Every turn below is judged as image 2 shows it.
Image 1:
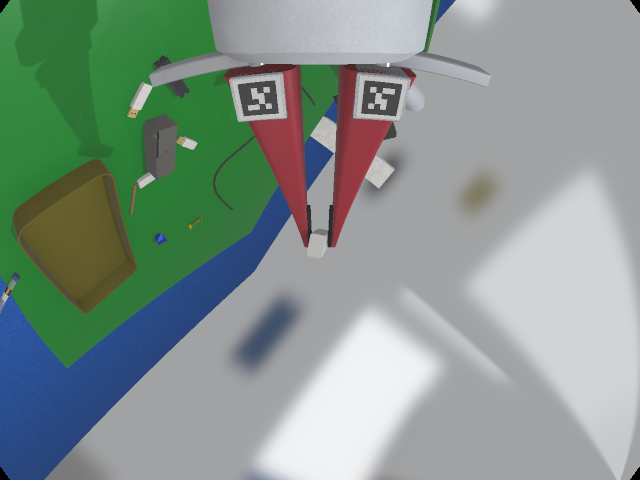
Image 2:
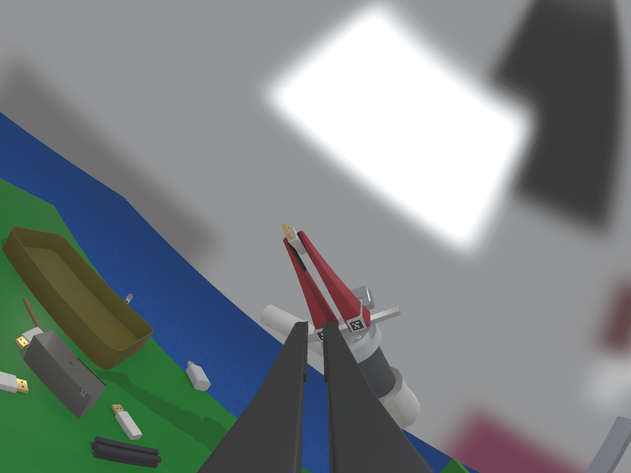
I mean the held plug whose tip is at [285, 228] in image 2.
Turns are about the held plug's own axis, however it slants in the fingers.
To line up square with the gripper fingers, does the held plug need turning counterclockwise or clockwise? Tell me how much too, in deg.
clockwise, 11 degrees
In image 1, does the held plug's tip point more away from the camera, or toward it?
away
